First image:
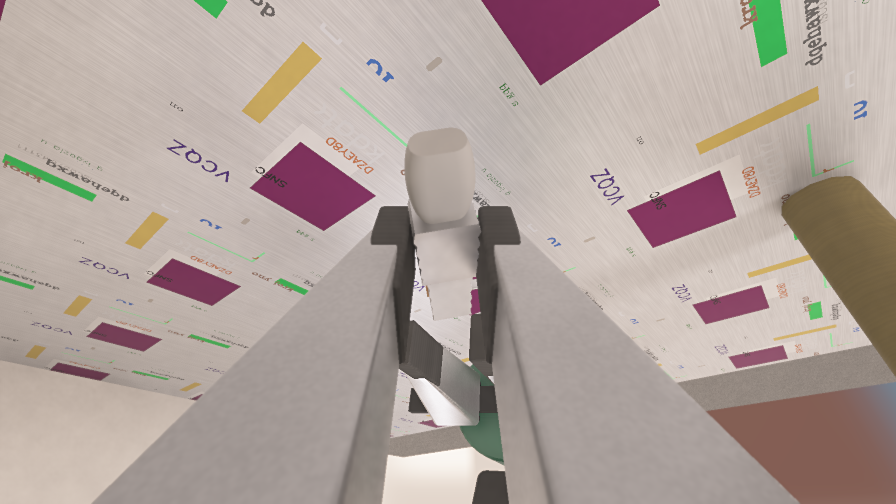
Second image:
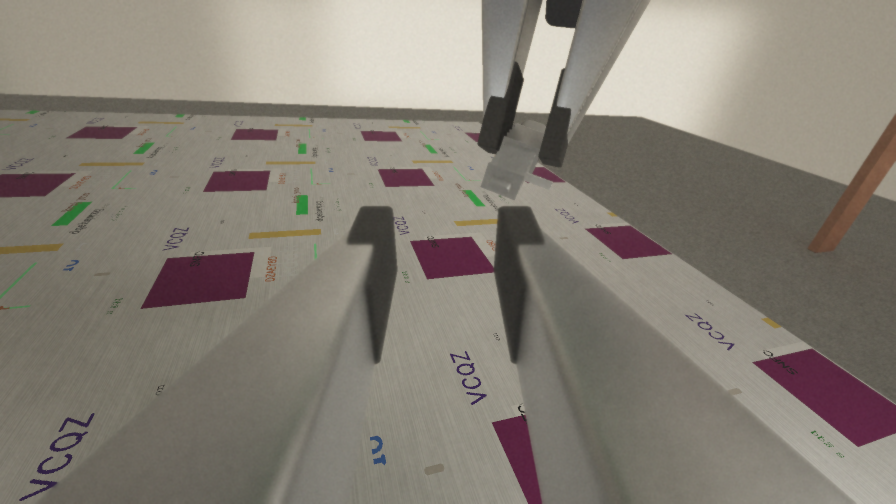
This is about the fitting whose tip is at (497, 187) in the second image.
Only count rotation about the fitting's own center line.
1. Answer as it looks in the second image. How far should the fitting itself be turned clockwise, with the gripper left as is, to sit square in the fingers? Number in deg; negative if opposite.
-10
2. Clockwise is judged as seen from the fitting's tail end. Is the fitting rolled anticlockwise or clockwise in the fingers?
anticlockwise
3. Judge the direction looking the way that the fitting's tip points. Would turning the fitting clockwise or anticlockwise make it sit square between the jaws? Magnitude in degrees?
clockwise, 10°
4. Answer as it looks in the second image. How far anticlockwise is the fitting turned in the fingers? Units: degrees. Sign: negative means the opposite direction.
-10
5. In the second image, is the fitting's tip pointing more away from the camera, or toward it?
toward
